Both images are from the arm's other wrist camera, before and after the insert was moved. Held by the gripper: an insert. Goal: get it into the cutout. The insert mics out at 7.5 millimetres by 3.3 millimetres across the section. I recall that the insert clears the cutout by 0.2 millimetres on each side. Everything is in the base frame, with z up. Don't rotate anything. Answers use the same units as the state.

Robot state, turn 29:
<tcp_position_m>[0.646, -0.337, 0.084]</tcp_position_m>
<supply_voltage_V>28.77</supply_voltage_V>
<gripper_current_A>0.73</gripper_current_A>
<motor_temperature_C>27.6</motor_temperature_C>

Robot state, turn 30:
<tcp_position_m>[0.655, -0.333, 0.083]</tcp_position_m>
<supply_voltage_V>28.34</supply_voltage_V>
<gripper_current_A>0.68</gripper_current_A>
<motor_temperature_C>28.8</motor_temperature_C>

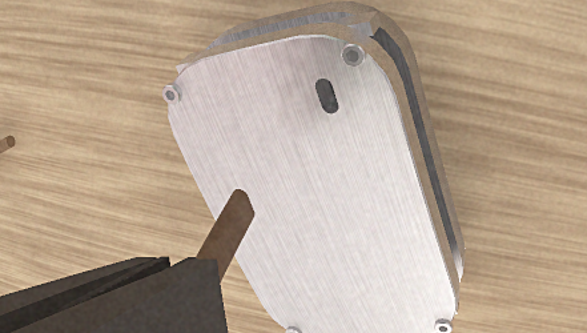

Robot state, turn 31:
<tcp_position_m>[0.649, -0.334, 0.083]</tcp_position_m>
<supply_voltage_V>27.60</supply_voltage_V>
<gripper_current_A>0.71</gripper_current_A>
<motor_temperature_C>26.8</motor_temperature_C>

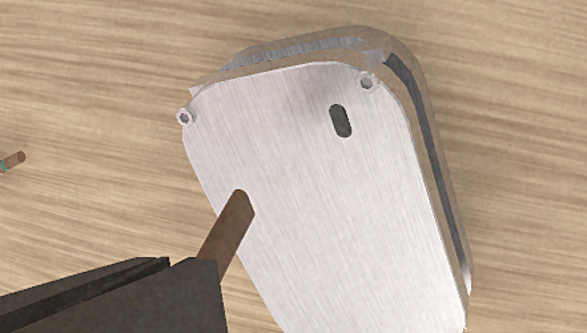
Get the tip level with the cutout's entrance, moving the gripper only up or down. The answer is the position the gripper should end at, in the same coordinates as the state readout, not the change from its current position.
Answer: [0.649, -0.334, 0.066]
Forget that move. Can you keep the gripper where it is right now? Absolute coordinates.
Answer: [0.649, -0.334, 0.083]
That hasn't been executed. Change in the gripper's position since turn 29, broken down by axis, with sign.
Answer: [0.003, 0.003, -0.001]
